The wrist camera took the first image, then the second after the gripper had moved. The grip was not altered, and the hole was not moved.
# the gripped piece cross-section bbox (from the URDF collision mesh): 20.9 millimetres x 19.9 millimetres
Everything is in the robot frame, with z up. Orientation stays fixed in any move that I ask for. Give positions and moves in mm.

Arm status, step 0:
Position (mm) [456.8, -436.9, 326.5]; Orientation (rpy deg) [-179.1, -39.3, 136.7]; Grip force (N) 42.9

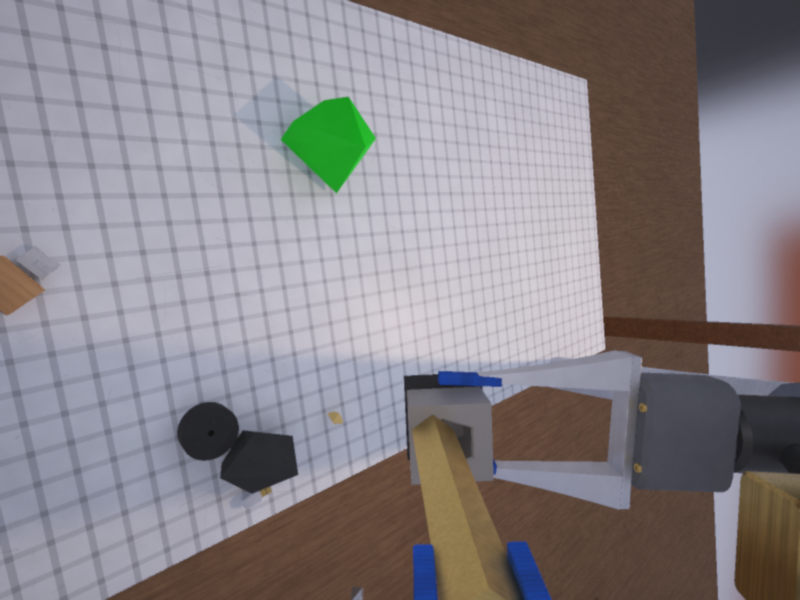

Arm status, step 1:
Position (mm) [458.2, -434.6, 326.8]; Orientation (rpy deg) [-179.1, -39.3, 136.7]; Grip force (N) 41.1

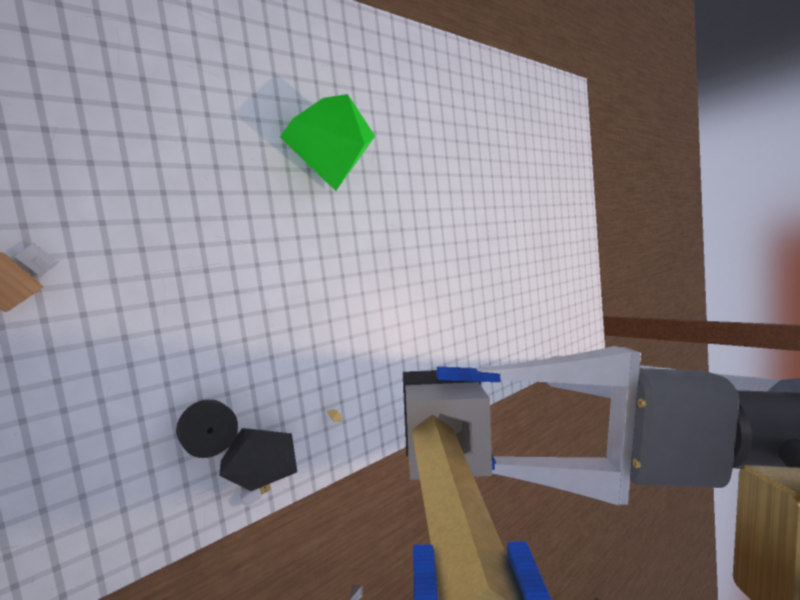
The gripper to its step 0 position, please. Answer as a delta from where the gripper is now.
[-1.4, -2.3, -0.3]
